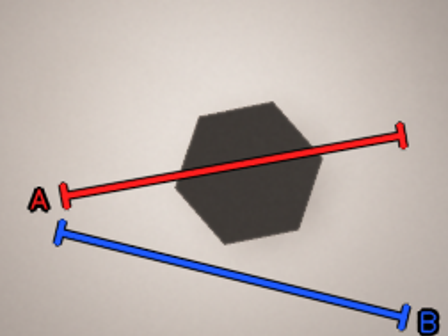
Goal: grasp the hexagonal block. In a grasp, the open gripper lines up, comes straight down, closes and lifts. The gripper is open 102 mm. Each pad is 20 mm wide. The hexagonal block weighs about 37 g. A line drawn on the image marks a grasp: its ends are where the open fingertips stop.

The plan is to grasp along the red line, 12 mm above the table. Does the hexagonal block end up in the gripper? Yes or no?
Yes
